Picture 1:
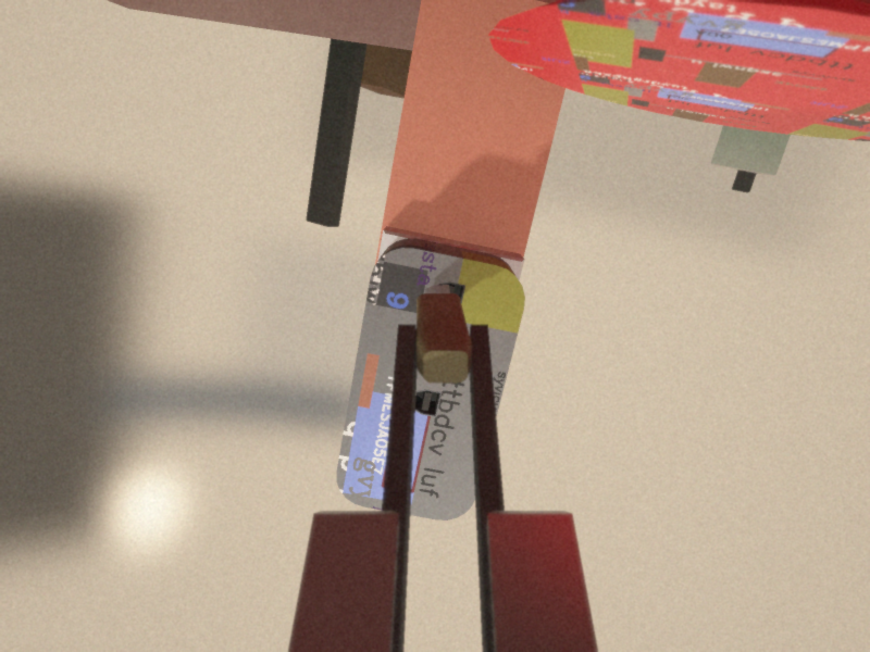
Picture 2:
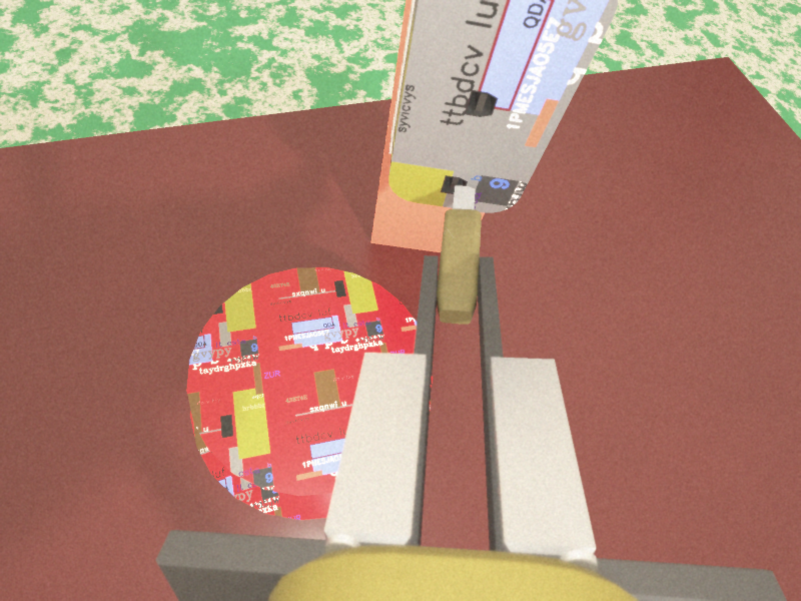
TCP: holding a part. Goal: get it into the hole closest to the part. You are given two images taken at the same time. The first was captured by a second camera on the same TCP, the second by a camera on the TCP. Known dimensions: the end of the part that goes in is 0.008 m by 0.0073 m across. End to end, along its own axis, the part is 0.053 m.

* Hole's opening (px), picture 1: [449, 296]
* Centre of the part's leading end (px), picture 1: [436, 297]
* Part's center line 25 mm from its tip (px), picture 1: [440, 324]
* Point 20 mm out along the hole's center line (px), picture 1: [450, 312]
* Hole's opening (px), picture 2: [454, 185]
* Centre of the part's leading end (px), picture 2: [464, 193]
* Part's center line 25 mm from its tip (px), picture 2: [460, 247]
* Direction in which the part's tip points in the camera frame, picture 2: [0.11, -0.84, 0.54]
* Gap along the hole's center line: 3.2 mm
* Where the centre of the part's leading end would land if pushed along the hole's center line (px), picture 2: [464, 186]
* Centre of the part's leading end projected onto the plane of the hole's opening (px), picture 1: [437, 294]
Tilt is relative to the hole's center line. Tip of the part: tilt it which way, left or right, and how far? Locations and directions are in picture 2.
3° to the left
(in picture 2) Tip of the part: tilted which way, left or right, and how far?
3° to the right
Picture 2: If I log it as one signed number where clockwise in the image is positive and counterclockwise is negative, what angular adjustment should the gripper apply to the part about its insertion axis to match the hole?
12°
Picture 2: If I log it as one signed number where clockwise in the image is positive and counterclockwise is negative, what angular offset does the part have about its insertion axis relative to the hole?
-12°
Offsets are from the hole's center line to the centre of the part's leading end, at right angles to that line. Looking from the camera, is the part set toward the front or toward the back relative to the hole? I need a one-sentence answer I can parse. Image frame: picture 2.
It is set toward the back.
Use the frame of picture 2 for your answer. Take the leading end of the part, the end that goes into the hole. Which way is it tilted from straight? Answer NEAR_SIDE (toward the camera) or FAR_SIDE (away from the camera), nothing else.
FAR_SIDE
